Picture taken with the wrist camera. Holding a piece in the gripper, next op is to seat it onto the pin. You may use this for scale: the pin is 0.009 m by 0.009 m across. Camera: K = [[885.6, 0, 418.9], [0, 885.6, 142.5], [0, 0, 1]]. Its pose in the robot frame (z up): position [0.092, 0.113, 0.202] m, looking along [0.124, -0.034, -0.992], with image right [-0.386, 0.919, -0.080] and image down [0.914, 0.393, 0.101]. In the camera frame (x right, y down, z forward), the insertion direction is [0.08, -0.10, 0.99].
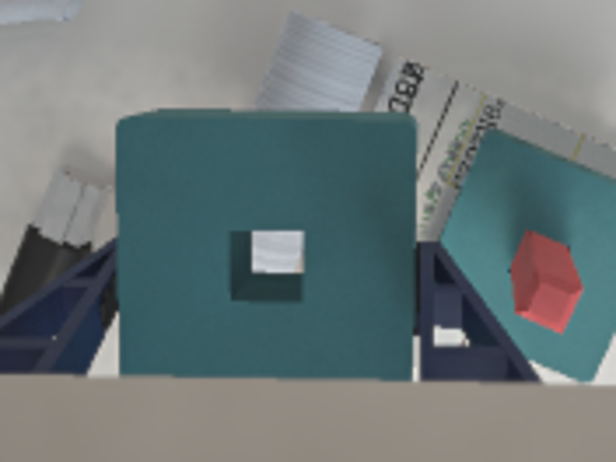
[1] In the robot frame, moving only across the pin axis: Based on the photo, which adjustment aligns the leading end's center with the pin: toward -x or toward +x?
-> -x
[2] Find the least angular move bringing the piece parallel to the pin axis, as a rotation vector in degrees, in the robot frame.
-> [4, 1, 0]
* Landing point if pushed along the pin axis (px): [305, 221]
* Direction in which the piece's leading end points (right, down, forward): [0.00, -0.11, 0.99]
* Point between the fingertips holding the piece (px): [279, 251]
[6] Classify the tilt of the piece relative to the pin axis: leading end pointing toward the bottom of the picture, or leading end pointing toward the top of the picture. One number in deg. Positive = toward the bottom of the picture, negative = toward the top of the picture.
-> -0.2
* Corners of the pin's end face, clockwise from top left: [541, 281], [571, 295], [558, 324], [527, 311]
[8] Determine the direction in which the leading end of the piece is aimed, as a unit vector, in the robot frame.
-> [0.03, -0.07, -1.00]
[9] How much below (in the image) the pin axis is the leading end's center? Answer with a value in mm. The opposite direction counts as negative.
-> -13.6
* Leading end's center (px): [284, 241]
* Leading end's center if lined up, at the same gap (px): [556, 332]
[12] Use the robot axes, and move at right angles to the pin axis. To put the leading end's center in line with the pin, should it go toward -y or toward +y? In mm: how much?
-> +y, 44.4 mm
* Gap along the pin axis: 16.0 mm
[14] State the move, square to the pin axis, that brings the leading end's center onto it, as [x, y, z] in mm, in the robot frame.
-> [-3.9, 44.4, 0.0]
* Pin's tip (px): [549, 303]
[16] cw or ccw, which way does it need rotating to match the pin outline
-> cw
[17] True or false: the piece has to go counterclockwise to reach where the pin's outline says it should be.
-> False.
